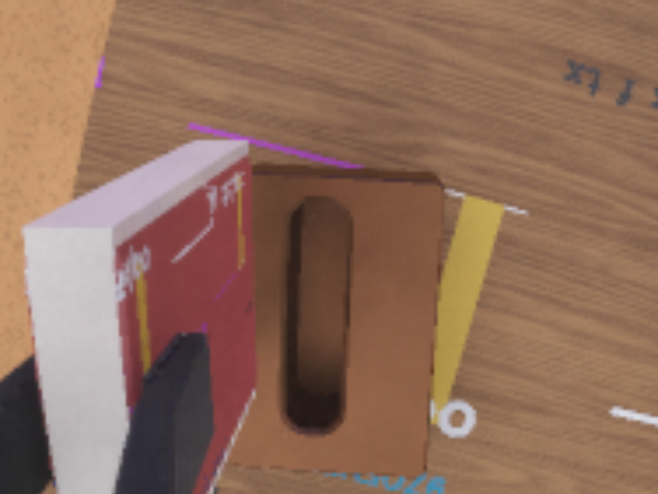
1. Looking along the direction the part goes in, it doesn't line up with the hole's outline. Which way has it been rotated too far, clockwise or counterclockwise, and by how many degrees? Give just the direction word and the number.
counterclockwise 2

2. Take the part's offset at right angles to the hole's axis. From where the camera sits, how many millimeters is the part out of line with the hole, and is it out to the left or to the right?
20 mm, to the left

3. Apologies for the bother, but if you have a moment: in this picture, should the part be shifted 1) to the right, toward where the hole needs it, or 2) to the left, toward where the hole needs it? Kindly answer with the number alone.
1

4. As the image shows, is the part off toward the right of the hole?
No

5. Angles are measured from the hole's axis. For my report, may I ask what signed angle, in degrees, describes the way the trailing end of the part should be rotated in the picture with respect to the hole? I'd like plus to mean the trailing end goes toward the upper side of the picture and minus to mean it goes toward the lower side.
+5°

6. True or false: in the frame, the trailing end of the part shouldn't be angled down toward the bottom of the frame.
True

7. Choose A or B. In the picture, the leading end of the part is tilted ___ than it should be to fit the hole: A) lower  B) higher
B

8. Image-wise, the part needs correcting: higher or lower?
Lower

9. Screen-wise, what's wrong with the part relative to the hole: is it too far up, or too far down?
It's too far up on the screen.
